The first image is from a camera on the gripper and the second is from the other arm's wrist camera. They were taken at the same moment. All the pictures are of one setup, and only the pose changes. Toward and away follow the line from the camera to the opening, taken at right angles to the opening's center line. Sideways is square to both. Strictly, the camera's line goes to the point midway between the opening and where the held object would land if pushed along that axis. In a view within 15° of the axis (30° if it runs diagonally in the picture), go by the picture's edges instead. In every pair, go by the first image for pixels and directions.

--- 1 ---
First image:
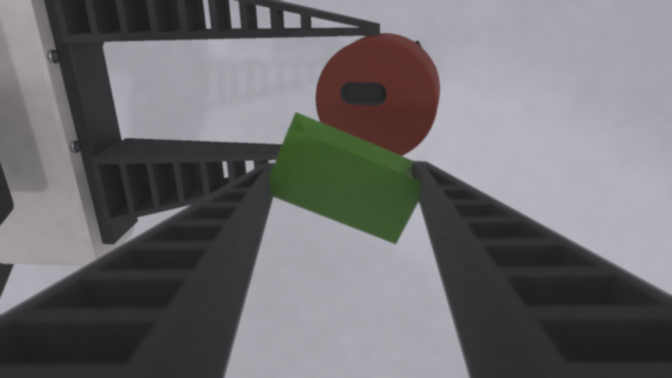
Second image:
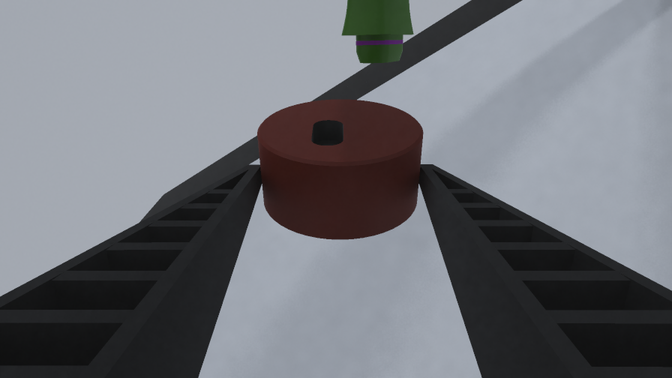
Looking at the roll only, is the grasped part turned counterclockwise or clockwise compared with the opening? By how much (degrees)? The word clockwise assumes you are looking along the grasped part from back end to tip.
24.0° clockwise
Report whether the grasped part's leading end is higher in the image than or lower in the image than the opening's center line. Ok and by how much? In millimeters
12.6 mm lower
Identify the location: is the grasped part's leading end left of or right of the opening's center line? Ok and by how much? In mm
2.3 mm left
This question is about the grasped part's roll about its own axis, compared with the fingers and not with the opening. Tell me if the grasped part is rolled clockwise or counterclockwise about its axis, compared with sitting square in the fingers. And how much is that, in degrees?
24.0° clockwise
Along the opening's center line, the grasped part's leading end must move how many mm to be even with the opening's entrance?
18.8 mm

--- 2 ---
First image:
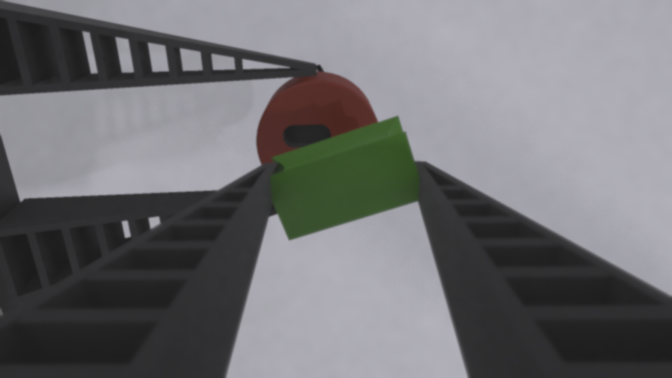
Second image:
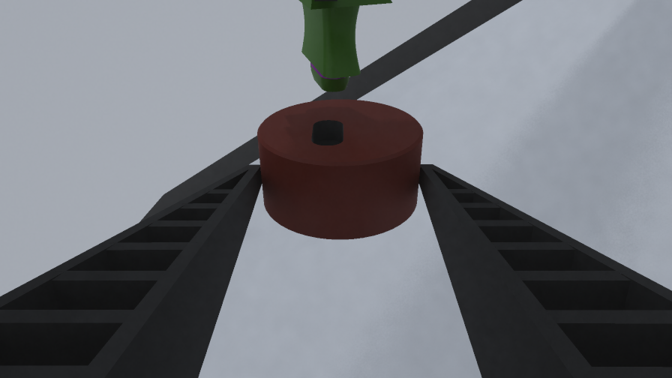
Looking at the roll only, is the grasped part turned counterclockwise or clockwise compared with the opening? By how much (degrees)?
18.1° counterclockwise
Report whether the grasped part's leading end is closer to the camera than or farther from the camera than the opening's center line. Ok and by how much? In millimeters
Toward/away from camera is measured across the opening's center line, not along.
0.2 mm farther
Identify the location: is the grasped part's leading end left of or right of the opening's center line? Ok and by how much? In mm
12.5 mm right
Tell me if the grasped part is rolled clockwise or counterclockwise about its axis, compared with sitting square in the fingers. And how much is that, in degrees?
18.1° counterclockwise
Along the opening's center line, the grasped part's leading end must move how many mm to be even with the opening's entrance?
9.0 mm

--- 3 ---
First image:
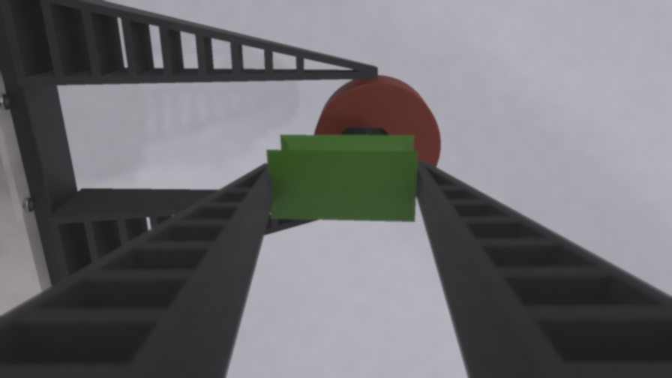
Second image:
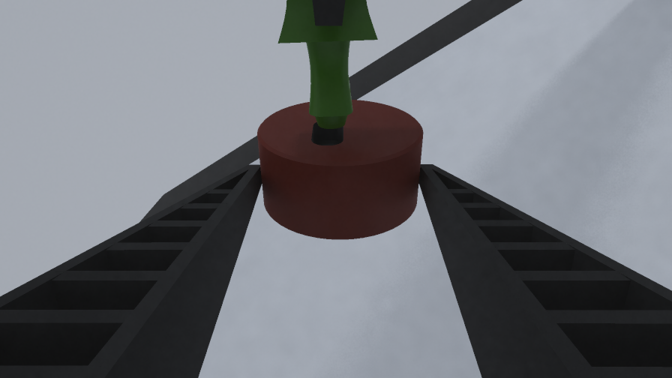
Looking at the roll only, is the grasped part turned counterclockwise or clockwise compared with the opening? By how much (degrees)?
1.5° counterclockwise
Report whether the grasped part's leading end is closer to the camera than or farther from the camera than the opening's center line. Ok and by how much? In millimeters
1.0 mm farther
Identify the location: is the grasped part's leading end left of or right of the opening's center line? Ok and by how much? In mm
4.2 mm left
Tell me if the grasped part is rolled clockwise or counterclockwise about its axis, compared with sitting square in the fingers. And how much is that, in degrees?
0.1° clockwise
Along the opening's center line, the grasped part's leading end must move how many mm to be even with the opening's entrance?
5.9 mm

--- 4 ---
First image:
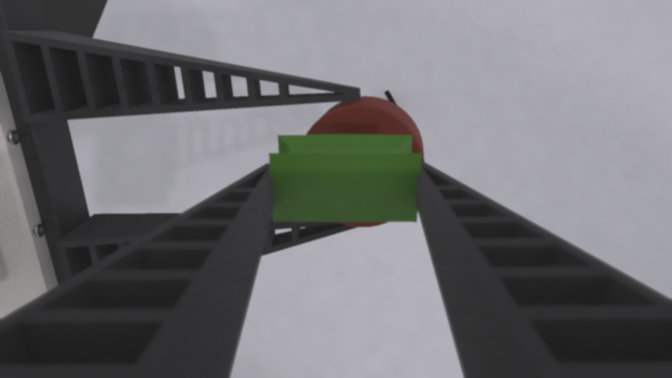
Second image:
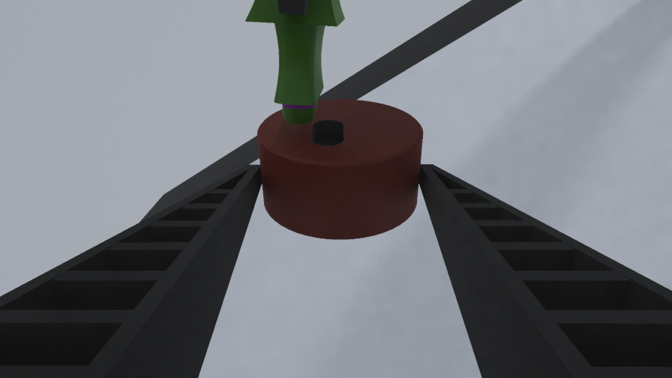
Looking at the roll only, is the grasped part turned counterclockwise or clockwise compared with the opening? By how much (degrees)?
3.1° clockwise
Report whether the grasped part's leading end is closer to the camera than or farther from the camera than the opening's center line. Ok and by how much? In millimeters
5.9 mm closer
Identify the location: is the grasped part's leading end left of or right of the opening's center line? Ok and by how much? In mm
3.5 mm left
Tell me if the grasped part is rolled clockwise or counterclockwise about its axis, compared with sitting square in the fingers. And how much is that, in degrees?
0.8° clockwise
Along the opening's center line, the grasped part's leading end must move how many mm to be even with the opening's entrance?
4.1 mm

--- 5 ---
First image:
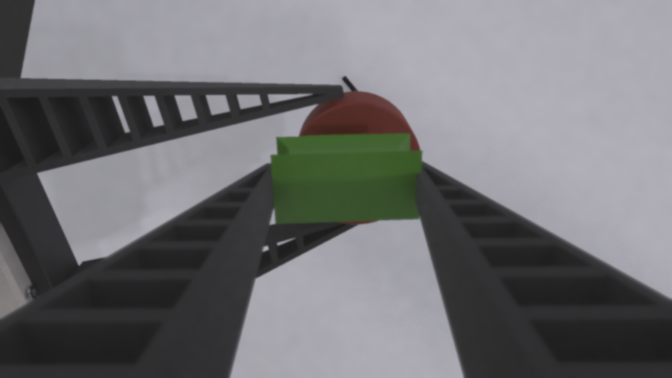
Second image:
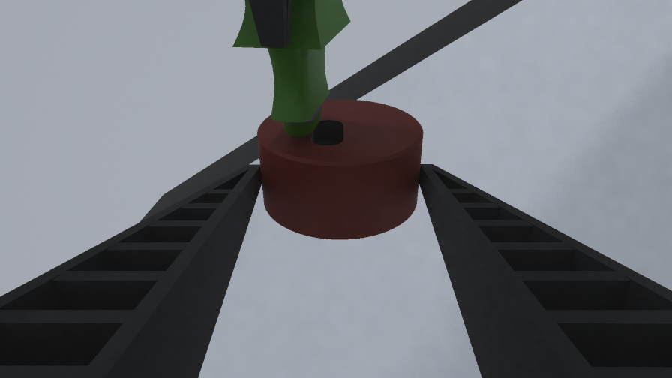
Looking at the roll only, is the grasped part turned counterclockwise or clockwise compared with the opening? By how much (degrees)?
10.0° clockwise
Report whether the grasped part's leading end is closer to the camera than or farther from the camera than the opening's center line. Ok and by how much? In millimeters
6.2 mm closer
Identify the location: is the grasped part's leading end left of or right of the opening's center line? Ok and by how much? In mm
1.0 mm left
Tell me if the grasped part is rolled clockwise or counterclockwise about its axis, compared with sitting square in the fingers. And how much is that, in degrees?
0.0°
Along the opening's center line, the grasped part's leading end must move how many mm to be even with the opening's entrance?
1.5 mm

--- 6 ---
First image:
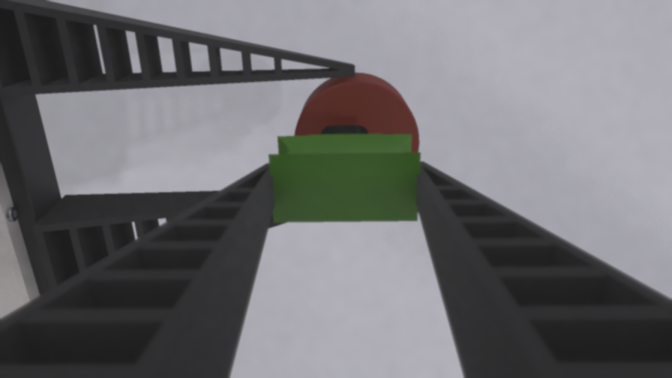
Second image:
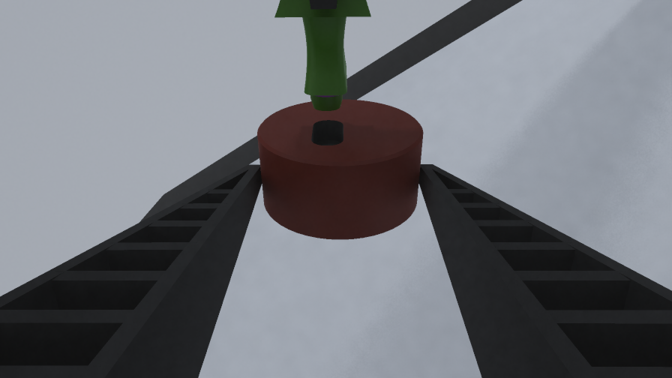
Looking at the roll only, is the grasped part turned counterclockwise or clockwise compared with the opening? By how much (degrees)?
0.0°
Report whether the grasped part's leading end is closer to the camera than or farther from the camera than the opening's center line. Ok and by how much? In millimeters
0.0 mm
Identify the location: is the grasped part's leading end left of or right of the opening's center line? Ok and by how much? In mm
0.0 mm
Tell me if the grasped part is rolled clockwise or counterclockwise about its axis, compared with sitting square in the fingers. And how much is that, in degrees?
0.0°
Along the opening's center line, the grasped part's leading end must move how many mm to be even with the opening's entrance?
8.3 mm
